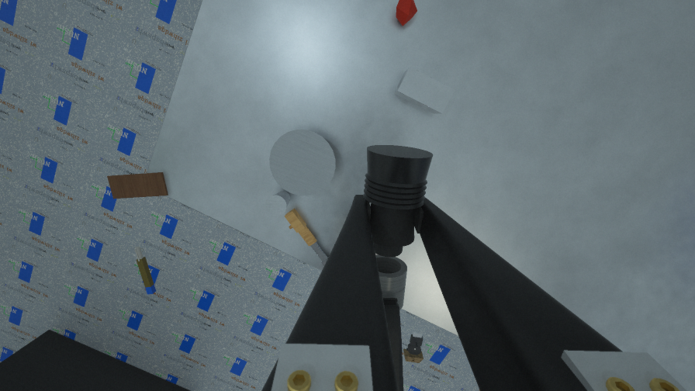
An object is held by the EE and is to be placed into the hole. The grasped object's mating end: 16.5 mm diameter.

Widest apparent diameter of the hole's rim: 31 px
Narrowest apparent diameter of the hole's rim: 16 px
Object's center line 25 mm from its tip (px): [392, 205]
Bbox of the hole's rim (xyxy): [370, 257, 401, 273]
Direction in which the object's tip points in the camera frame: [-0.07, 0.94, 0.33]
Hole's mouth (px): [385, 264]
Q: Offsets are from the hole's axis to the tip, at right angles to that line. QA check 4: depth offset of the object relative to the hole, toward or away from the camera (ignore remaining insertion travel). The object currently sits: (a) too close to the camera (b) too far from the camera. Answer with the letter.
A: a
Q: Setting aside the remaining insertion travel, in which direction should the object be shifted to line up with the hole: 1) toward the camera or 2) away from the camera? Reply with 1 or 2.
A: 2
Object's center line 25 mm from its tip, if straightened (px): [390, 205]
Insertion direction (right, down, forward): [-0.04, 0.95, 0.31]
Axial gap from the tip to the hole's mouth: 11.6 mm
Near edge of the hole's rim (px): [385, 273]
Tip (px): [386, 249]
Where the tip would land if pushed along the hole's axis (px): [384, 268]
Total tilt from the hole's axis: 2 degrees
